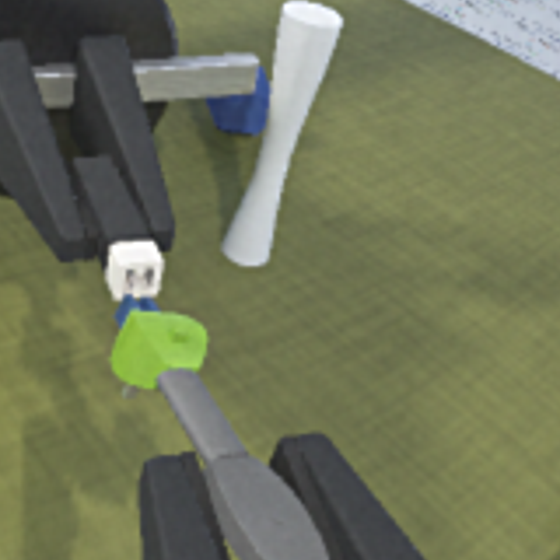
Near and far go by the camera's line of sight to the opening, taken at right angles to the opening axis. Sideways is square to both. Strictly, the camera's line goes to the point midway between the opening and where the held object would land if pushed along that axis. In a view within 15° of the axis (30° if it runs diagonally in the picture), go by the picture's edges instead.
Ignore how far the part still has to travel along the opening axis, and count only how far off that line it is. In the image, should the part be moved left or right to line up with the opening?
Right

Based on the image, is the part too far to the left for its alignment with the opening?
Yes

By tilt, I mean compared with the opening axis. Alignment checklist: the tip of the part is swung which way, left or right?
left

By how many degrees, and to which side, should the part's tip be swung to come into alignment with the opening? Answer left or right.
6 degrees, right

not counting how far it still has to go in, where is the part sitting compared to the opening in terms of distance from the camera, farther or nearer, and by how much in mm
nearer, 4.7 mm

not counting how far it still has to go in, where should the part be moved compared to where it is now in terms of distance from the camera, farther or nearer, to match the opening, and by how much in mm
farther, 4.7 mm
